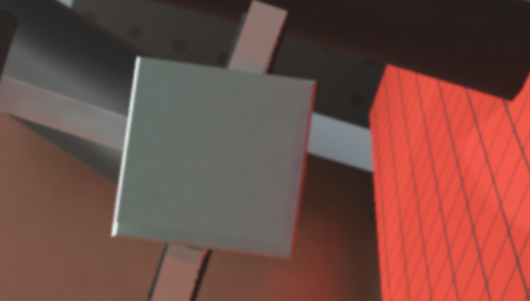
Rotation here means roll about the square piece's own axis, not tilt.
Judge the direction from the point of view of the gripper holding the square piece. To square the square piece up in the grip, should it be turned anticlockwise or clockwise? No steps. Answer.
anticlockwise
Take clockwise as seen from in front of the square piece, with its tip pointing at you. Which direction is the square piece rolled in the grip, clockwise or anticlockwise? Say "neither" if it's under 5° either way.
anticlockwise
